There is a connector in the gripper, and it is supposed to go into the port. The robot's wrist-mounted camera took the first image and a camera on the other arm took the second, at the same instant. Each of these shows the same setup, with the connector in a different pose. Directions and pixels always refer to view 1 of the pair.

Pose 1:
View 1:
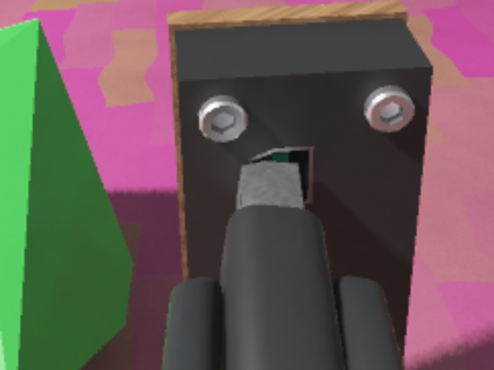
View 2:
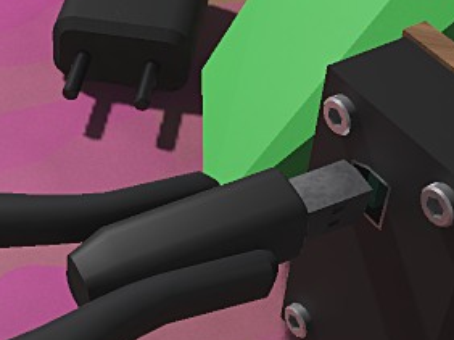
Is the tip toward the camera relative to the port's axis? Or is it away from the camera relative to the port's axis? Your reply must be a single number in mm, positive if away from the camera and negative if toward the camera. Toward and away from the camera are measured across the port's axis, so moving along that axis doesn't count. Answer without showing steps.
0.3
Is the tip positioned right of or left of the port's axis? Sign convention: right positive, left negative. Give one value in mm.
-2.1
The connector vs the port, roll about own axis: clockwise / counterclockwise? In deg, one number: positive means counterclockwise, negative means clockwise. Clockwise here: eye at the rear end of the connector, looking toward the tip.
-8
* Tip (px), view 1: (266, 184)
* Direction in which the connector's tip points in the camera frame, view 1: [0.01, -0.48, 0.88]

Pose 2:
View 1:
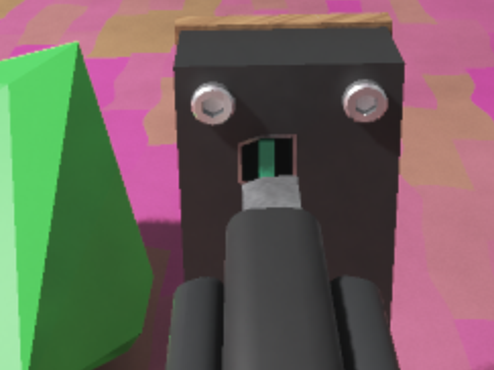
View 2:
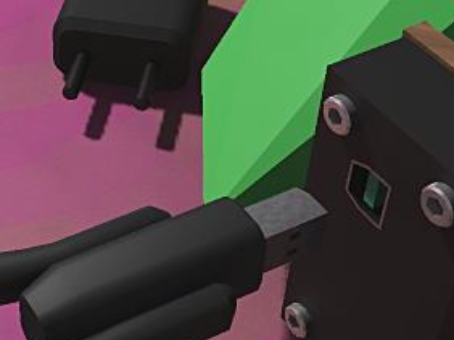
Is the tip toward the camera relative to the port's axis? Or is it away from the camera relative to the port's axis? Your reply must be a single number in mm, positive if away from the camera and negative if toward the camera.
0.0
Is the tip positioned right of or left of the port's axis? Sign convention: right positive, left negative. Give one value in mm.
0.0
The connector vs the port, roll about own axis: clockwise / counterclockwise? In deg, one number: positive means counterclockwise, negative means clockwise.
0
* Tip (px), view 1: (269, 201)
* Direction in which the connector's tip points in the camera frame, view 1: [0.03, -0.35, 0.94]

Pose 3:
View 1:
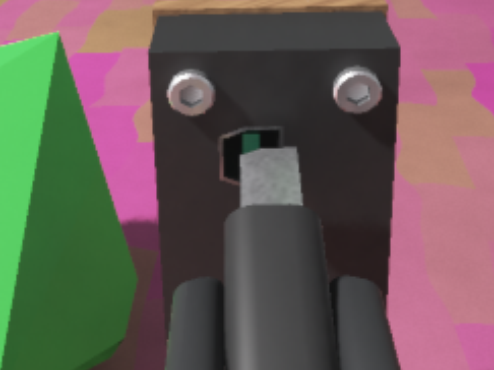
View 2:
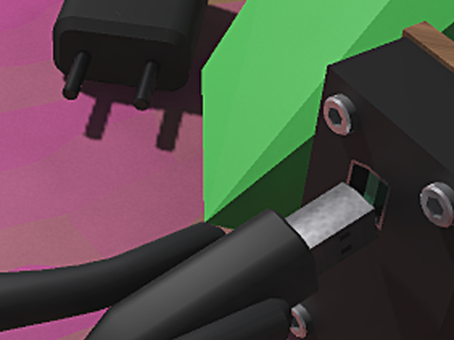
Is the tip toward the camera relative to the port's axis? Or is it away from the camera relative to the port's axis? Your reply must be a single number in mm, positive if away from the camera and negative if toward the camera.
0.1
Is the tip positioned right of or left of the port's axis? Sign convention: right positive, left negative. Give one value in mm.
2.2
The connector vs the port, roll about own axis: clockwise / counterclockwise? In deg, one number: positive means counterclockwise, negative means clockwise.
0
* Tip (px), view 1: (268, 168)
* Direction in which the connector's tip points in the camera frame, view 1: [0.01, -0.60, 0.80]
